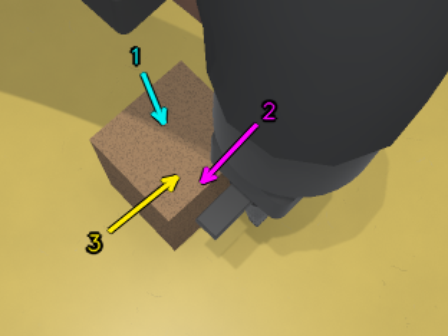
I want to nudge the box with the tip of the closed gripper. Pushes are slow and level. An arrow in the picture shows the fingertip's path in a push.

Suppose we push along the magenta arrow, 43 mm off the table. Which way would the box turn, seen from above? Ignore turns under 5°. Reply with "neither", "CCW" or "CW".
CW
